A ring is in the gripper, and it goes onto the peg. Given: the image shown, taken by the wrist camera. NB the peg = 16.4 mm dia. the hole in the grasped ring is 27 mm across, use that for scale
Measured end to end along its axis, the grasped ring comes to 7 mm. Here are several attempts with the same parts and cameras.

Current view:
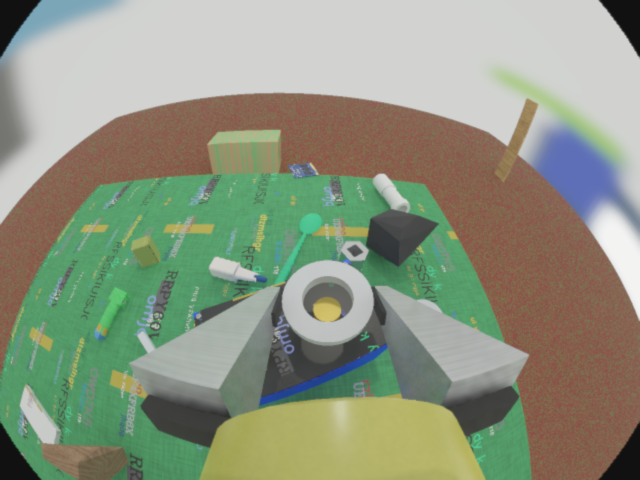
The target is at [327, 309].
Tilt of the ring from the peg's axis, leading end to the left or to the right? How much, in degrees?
0.8 degrees right
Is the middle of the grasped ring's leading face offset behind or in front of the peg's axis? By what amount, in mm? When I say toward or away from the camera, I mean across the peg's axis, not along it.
2.0 mm in front
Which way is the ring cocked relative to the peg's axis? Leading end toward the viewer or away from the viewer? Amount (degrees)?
0.6 degrees away
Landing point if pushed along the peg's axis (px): [327, 312]
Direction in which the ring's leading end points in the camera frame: [0.02, 0.65, 0.76]

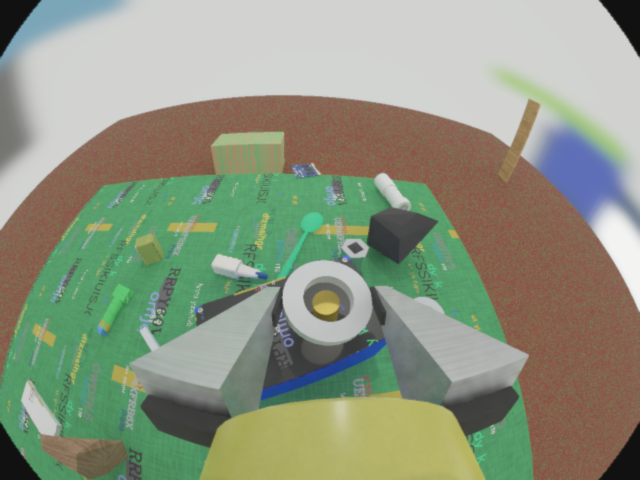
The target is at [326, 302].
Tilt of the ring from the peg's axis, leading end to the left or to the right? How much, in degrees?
9.8 degrees left
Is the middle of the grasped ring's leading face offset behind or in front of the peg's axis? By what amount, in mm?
6.7 mm in front
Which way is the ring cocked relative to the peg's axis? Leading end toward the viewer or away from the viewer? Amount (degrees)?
0.1 degrees away
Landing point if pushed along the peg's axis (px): [326, 312]
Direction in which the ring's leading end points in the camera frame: [-0.16, 0.65, 0.74]

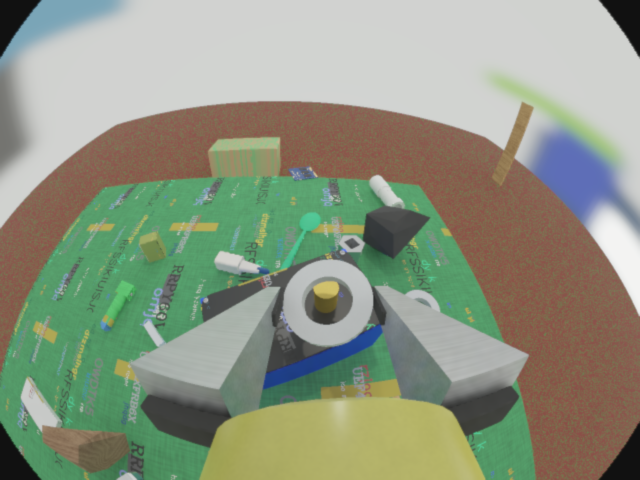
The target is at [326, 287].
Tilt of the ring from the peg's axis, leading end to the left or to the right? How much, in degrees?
8.2 degrees right
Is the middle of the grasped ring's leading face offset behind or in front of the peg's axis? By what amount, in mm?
20.0 mm in front
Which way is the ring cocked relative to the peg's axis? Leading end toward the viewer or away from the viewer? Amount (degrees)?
9.8 degrees away
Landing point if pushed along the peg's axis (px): [327, 315]
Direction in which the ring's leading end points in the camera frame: [0.16, 0.55, 0.82]

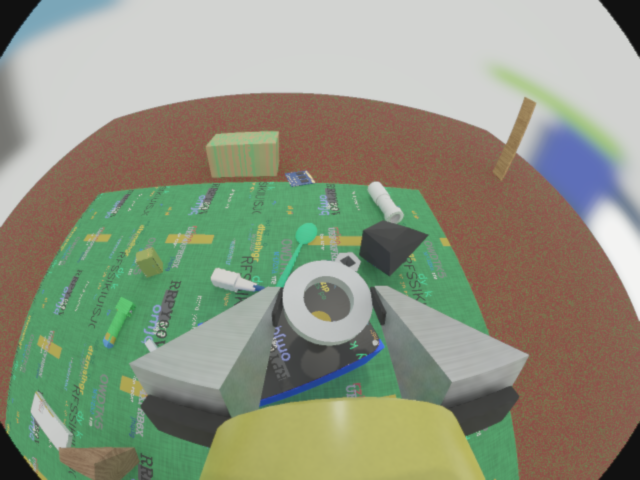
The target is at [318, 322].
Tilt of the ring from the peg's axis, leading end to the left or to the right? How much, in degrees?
9.7 degrees left
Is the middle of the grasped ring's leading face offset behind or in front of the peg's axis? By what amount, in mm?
0.4 mm in front
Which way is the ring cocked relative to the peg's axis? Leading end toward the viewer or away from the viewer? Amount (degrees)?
1.0 degrees toward
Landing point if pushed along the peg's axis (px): [325, 322]
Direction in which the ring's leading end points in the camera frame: [-0.17, 0.65, 0.74]

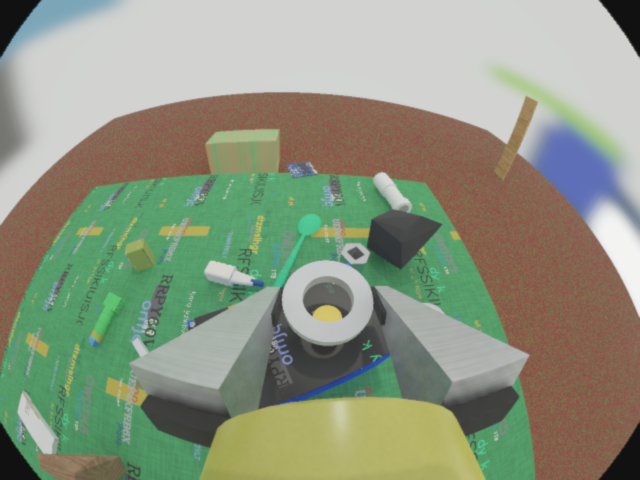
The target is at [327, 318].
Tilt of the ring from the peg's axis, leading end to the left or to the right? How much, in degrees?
3.5 degrees left
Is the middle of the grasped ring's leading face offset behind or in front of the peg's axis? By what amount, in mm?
6.2 mm behind
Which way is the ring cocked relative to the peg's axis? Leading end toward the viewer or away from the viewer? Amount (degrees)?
0.1 degrees away
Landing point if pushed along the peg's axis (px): [327, 308]
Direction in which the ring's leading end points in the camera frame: [-0.06, 0.65, 0.76]

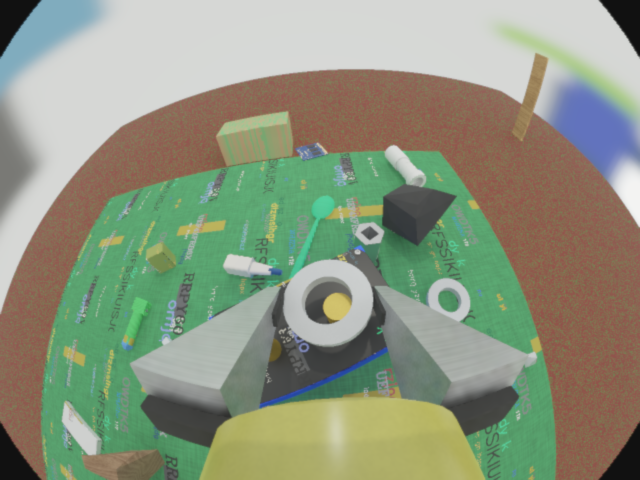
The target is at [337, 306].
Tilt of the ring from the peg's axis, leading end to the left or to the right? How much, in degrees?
2.2 degrees right
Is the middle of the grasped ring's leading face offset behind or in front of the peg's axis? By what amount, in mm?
1.4 mm behind
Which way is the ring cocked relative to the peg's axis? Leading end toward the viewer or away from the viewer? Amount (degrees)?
0.6 degrees toward
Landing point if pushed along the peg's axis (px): [329, 306]
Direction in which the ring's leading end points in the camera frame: [0.19, 0.56, 0.80]

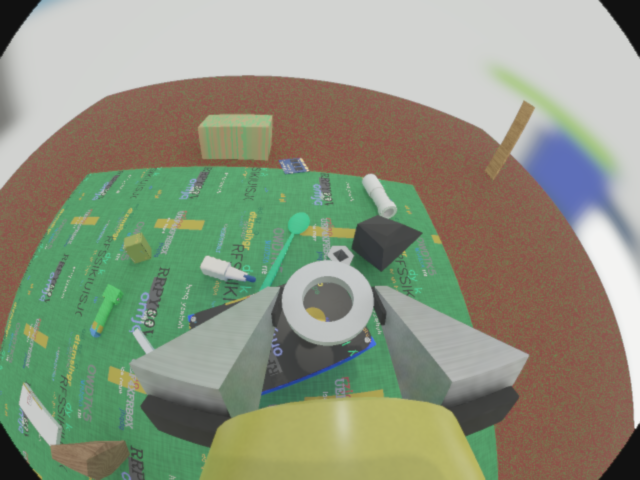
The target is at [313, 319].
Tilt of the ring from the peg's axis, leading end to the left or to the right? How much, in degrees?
5.1 degrees right
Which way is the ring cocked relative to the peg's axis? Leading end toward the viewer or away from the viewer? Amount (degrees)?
2.8 degrees toward
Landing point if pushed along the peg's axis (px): [323, 319]
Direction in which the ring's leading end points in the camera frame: [0.00, 0.65, 0.76]

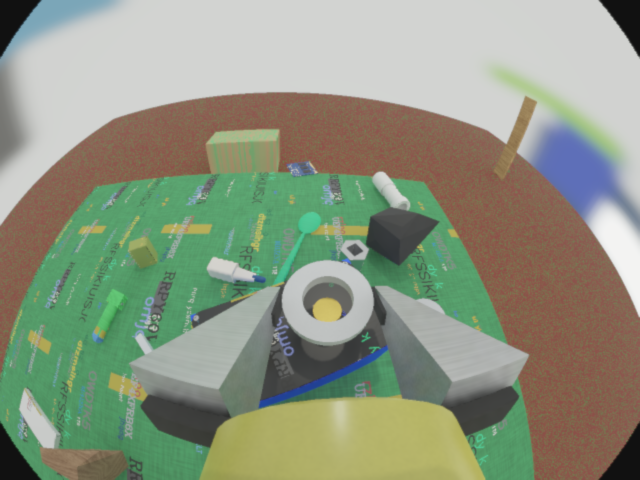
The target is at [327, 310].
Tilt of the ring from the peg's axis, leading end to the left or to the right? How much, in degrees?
0.0 degrees
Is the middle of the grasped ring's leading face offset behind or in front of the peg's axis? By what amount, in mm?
0.0 mm
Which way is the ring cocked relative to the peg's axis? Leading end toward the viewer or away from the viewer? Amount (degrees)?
0.0 degrees
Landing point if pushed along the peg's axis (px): [327, 310]
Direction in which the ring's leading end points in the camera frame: [0.00, 0.65, 0.76]
